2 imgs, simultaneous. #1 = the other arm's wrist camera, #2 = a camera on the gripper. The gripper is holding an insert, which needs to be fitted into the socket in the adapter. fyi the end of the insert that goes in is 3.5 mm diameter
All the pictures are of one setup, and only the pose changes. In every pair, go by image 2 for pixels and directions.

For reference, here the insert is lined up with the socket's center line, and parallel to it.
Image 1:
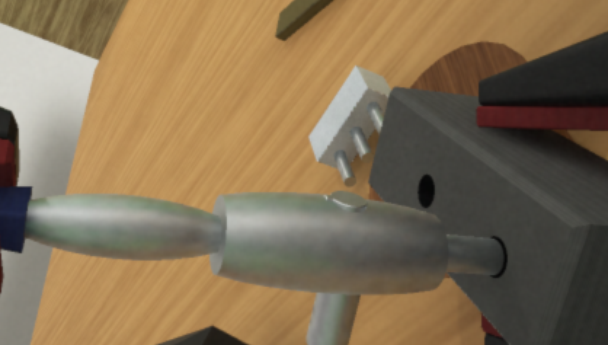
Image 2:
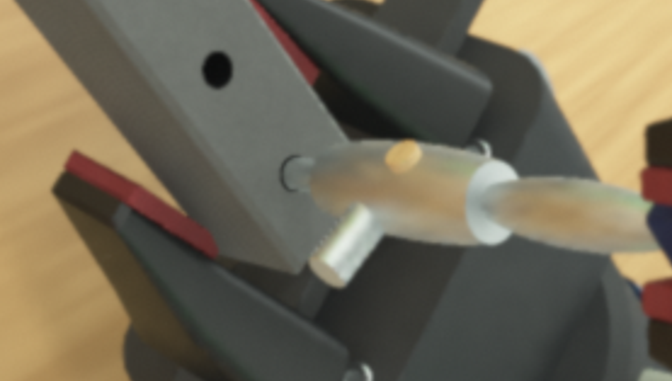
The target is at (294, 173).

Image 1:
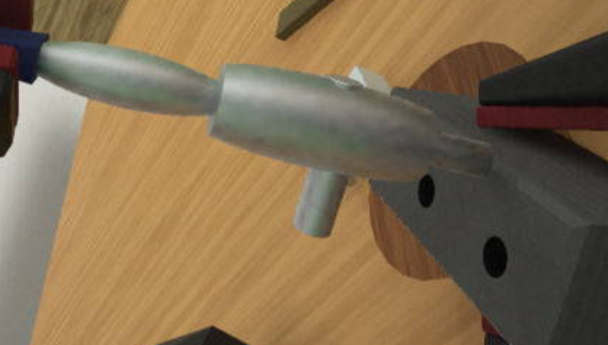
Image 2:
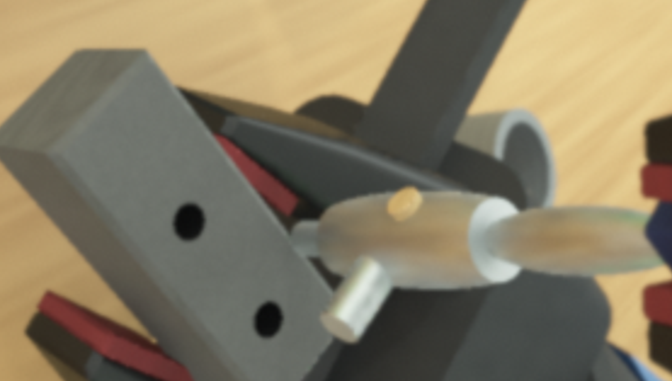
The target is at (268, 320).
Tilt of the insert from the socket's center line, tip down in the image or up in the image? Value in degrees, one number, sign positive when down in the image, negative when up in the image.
7
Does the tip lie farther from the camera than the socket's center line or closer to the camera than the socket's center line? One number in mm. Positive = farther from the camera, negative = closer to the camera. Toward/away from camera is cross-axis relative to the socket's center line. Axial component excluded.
0.8
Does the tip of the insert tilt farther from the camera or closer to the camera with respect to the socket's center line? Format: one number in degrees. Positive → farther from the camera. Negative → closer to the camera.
3

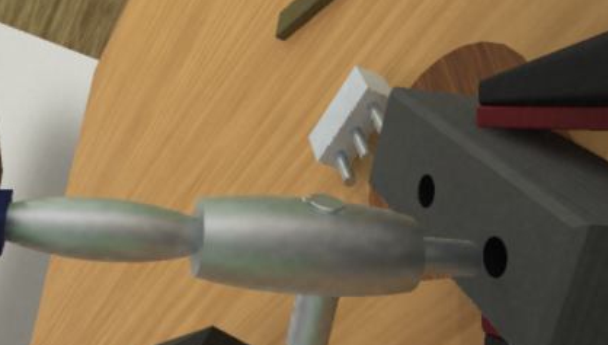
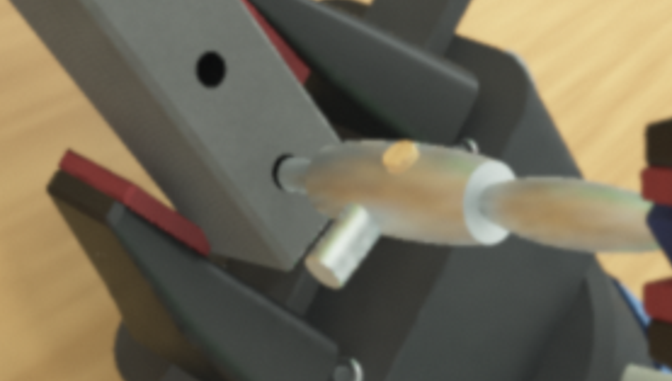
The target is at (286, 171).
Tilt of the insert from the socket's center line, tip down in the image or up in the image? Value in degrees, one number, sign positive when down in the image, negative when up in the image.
0
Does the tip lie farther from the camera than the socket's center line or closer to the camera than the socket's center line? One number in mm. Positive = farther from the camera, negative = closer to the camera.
-1.0
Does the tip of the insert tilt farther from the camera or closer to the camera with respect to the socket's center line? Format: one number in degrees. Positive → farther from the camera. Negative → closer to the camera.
0

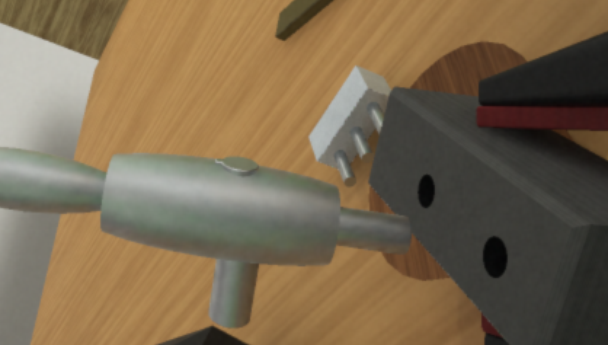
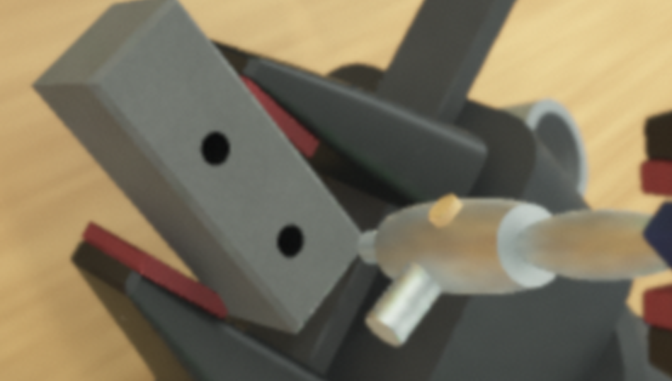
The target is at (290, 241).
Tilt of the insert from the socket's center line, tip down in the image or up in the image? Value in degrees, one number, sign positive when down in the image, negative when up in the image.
5
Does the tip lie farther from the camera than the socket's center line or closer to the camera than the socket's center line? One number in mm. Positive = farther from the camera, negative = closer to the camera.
3.0
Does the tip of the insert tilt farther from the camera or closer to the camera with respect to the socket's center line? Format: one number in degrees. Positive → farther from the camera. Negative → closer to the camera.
10

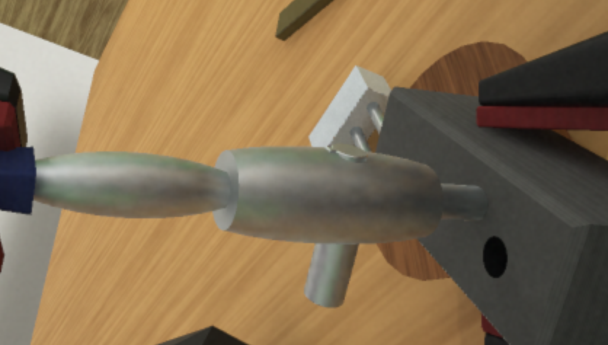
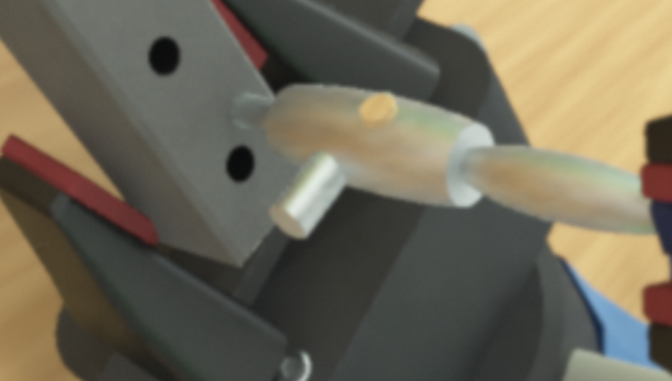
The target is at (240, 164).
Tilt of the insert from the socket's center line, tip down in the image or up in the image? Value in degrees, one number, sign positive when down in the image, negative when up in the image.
-4
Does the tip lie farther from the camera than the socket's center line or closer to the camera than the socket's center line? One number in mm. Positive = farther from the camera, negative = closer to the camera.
-1.4
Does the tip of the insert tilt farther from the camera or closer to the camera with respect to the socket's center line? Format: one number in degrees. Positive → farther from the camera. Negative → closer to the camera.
-7

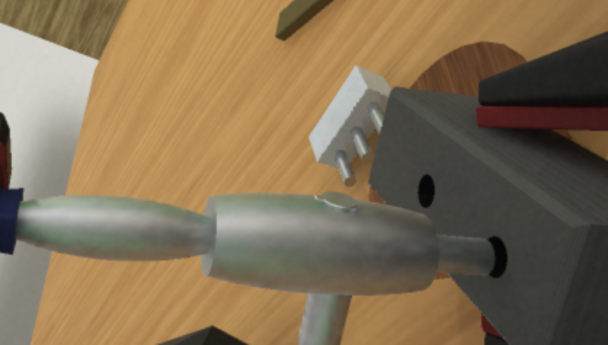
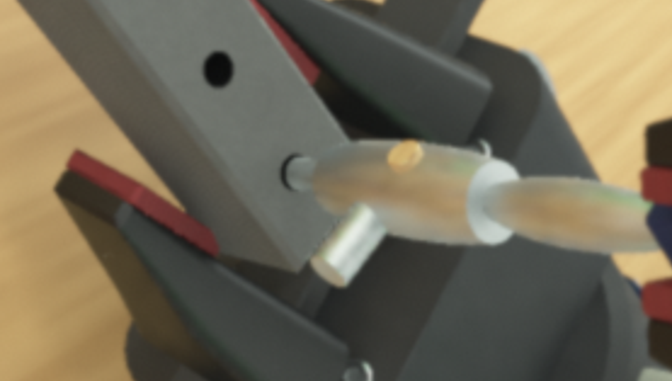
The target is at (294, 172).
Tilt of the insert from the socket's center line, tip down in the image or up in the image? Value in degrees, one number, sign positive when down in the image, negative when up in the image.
0
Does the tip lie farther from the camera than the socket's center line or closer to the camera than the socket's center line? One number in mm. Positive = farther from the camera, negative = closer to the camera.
-0.2
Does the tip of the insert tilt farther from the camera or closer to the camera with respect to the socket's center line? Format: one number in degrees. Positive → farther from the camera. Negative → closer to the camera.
0
